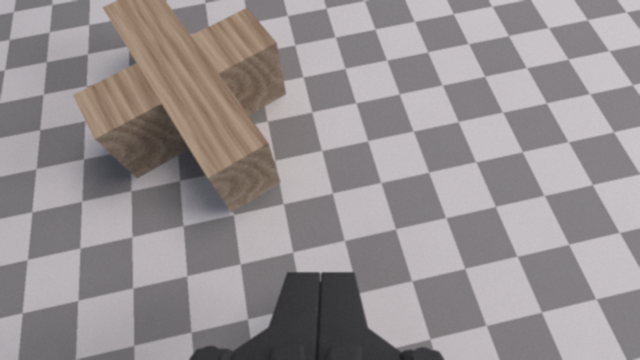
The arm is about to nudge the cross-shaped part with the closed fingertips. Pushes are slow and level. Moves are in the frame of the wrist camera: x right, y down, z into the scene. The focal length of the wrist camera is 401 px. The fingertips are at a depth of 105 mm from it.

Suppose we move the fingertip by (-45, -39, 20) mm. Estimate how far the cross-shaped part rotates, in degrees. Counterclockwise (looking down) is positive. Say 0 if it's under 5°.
-15

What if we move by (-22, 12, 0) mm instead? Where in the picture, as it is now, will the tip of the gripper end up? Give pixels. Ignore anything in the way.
(238, 334)
